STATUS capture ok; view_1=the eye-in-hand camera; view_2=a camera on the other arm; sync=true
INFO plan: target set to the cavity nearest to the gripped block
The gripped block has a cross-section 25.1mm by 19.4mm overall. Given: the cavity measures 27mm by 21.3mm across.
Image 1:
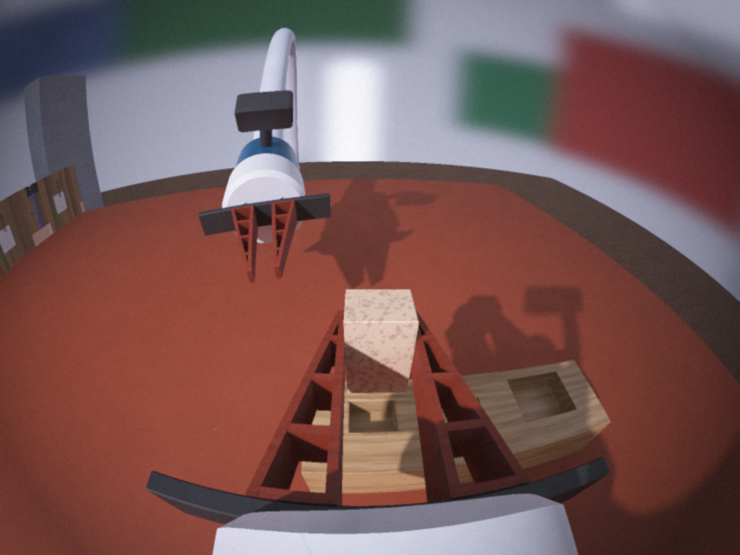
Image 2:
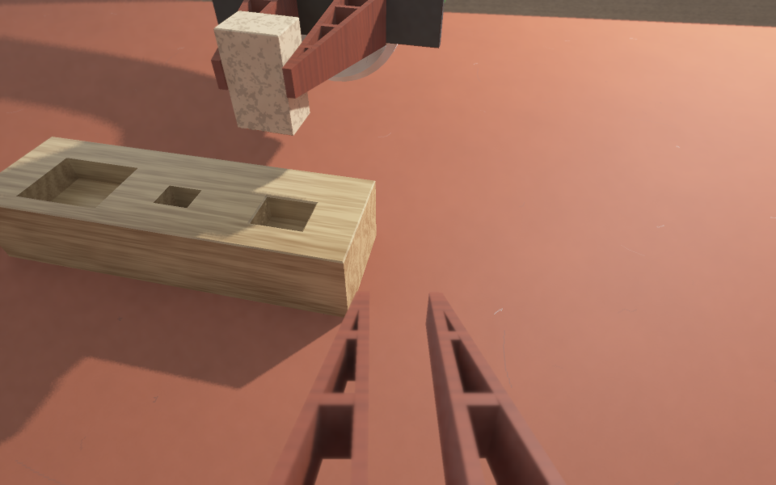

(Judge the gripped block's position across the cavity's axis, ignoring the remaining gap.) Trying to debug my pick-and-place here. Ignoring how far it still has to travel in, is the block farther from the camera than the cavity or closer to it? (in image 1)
Closer
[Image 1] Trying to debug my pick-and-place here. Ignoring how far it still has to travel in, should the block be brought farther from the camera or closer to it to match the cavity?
Farther
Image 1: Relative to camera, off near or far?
Near
